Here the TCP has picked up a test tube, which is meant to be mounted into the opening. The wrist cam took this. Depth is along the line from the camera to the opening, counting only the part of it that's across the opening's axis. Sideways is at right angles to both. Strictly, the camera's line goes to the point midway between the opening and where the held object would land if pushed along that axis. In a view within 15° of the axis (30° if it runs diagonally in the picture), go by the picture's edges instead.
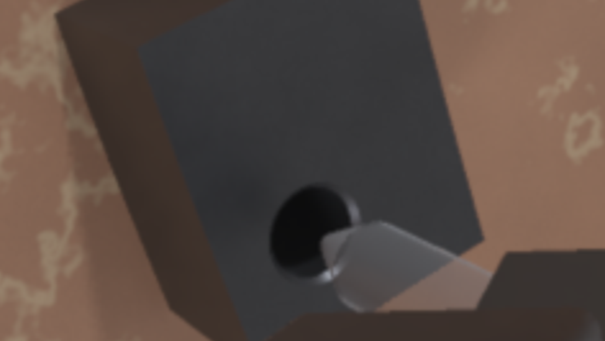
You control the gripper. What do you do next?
Shift the test tube 4 mm to the far side. Then guide it straight in.
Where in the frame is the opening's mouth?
(315, 234)
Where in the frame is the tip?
(330, 244)
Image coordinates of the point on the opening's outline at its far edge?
(348, 252)
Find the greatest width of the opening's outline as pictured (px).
95
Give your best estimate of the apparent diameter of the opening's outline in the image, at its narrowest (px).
77
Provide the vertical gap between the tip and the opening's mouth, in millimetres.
10
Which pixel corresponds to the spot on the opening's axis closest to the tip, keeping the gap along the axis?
(352, 254)
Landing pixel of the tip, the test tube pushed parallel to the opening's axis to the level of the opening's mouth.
(294, 225)
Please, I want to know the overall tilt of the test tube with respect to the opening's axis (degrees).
0
